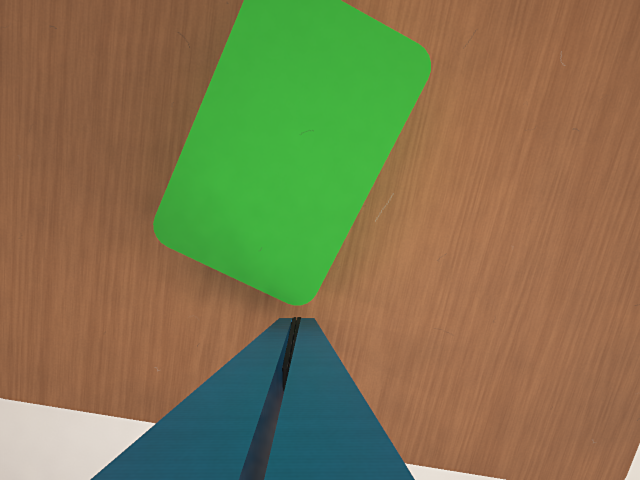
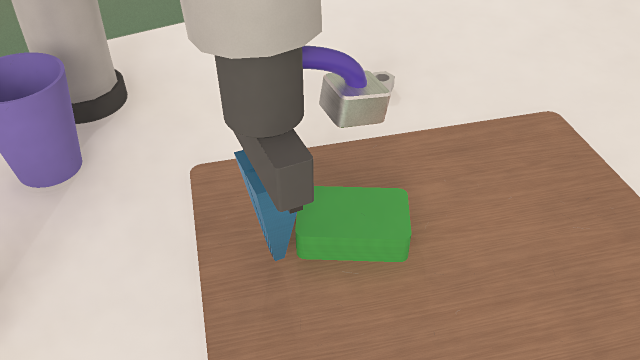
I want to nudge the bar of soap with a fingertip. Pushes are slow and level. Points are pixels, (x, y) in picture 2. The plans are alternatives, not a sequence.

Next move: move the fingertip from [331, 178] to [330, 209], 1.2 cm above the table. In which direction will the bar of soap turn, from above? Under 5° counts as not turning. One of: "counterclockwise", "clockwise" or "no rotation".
counterclockwise

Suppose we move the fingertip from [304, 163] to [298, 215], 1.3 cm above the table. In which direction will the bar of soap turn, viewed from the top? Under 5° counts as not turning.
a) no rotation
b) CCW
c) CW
b

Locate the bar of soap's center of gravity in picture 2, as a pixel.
[352, 222]

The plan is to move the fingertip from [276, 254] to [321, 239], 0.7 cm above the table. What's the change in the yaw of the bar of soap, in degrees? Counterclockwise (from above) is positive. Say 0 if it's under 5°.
0

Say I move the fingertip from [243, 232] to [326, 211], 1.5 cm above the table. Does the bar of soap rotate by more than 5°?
Yes.

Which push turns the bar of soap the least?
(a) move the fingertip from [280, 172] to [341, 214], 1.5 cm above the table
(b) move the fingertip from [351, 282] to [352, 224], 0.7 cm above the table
(b)
